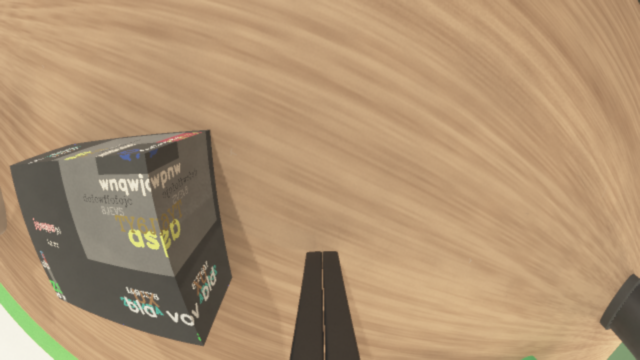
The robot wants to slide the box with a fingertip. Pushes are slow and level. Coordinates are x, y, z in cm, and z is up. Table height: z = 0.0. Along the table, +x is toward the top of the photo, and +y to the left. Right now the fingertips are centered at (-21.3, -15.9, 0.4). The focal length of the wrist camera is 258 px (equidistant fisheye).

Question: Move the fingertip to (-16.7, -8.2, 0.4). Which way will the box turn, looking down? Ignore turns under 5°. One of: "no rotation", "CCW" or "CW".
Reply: CCW

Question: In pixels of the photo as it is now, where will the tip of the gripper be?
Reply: (142, 154)

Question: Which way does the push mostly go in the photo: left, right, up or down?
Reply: left

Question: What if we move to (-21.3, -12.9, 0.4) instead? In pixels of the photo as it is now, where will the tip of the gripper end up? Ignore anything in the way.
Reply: (254, 255)
